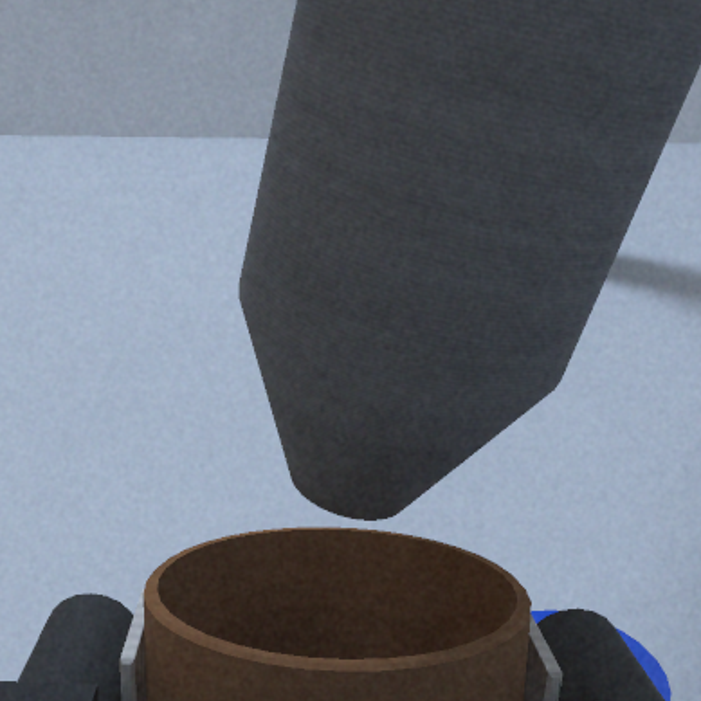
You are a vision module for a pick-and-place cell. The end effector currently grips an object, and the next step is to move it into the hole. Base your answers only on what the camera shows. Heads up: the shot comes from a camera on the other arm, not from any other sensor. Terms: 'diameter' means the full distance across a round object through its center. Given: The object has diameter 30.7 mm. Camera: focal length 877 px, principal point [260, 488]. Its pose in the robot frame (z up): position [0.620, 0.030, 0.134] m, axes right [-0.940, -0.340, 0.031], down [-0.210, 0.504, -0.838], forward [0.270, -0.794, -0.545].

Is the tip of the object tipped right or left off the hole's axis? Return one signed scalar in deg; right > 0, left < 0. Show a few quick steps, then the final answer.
Tip at [348, 484]
30 mm back along its center line: [439, 197]
If it were straight, that would be at [358, 180]
The difference has a component of 77.1 px right
At about 11.14 px/mm, that's 77.1 / 11.14 = 6.9 mm
Its tail end leans asin(6.9 / 30) = 13° that way, so its tip points left
Answer: -13

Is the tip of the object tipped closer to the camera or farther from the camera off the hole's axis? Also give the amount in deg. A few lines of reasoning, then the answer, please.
If it were straight, the object would be seen about 76° from end-on
It's seen about 59° from end-on
Its tail end leans 76 - 59 = 17° closer to the camera, so its tip points farther from the camera
Answer: Farther, 17°

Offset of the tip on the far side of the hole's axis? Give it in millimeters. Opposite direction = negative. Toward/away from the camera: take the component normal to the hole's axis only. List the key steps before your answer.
Tip at [348, 484], hole at [334, 581]
Gap along the axis ≈ 8.7 mm
Pushed straight in, it lands at [345, 564]
Its miss has a component of 18.1 px farther from the camera
Scale that way ≈ 3.31 px/mm
Offset = 18.1 / 3.31 = 5.5 mm
Answer: +5.5

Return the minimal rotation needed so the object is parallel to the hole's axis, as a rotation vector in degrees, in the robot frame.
[14, 17, 3]

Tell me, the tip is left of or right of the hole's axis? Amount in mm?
Right, 1.1 mm

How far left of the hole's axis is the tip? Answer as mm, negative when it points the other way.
-1.1

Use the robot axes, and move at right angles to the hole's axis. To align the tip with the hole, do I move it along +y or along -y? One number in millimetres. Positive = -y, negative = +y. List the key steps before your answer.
Move right ≈ -1.1 mm, along [-0.97, -0.25, 0.06]
Move farther from the camera ≈ -5.5 mm, along [0.22, -0.92, -0.31]
y: -1.1 × -0.25 + -5.5 × -0.92 = 5.3 mm
Answer: -5.3

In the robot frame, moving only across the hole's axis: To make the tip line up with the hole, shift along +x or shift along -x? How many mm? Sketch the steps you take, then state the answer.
Move right ≈ -1.1 mm, along [-0.97, -0.25, 0.06]
Move farther from the camera ≈ -5.5 mm, along [0.22, -0.92, -0.31]
x: -1.1 × -0.97 + -5.5 × 0.22 = -0.1 mm
Answer: -x, 0.1 mm

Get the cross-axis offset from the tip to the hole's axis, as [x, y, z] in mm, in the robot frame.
[-0.1, 5.3, 1.6]

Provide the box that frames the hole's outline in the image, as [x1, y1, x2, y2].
[158, 529, 516, 659]

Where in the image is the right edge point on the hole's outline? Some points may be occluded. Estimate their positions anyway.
[514, 588]

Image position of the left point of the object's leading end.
[290, 471]

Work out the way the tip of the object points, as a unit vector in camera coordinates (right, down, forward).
[-0.21, 0.82, 0.54]

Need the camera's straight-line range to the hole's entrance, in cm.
8.9 cm

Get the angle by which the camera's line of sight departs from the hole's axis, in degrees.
69°

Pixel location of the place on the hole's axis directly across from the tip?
[336, 498]

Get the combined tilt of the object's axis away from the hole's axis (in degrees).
22°
